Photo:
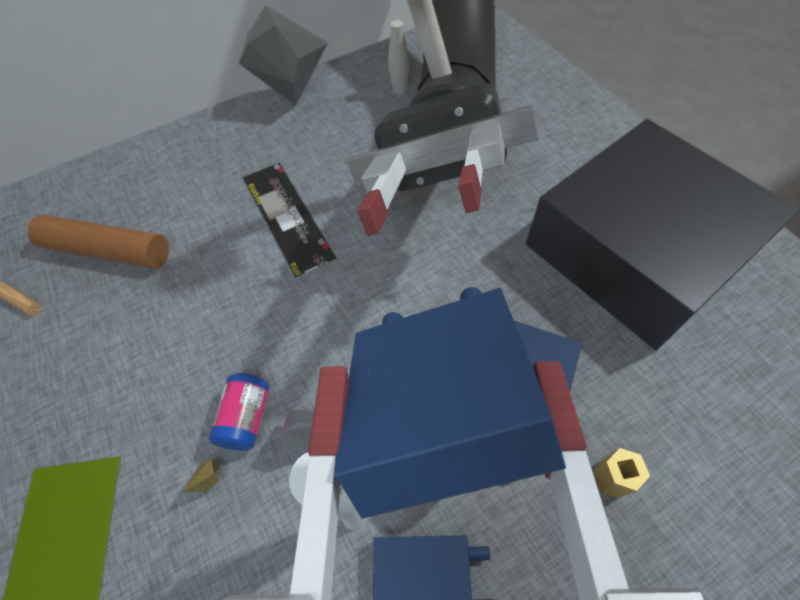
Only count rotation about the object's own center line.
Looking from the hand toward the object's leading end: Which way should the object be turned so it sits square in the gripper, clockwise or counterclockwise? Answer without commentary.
clockwise
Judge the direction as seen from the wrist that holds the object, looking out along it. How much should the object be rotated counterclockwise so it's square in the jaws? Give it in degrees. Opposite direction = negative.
-18
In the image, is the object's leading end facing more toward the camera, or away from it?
away
